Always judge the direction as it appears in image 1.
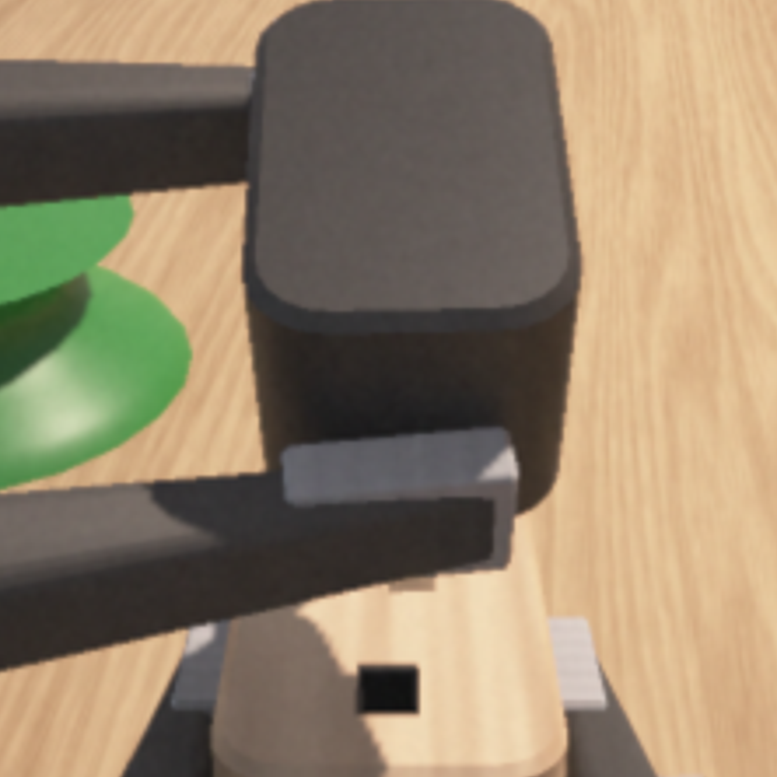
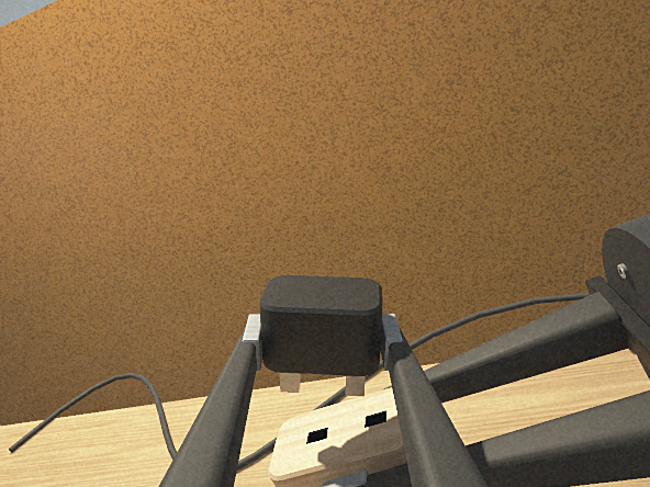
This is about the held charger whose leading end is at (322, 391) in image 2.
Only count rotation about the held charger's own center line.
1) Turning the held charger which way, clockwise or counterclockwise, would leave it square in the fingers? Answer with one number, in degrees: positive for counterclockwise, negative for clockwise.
5
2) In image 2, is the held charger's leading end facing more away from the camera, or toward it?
away
